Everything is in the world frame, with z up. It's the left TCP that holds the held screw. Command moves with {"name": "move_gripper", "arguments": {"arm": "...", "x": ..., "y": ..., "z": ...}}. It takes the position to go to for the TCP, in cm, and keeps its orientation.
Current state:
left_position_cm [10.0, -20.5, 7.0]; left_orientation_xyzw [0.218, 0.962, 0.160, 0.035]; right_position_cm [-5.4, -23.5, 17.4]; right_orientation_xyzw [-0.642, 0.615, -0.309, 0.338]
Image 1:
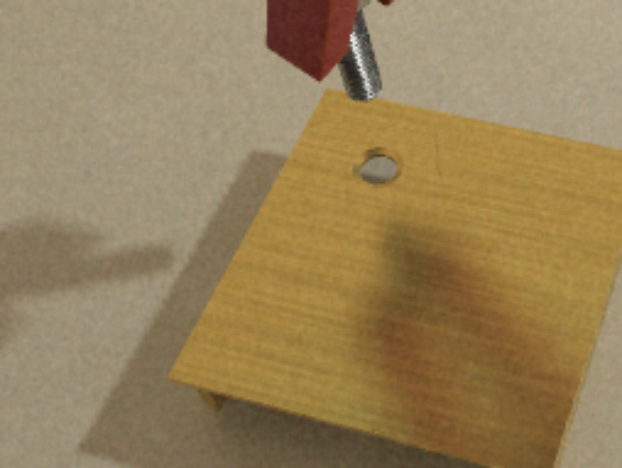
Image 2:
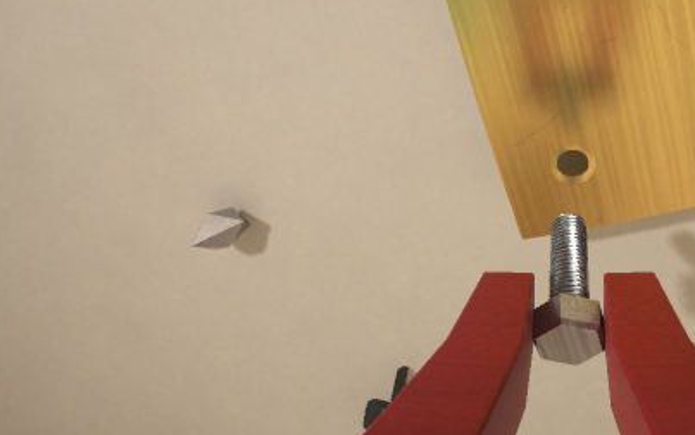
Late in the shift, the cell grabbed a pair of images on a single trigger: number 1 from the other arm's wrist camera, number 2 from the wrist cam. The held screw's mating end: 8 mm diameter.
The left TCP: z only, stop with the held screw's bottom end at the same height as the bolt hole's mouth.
{"name": "move_gripper", "arguments": {"arm": "left", "x": 10.0, "y": -20.5, "z": 4.3}}
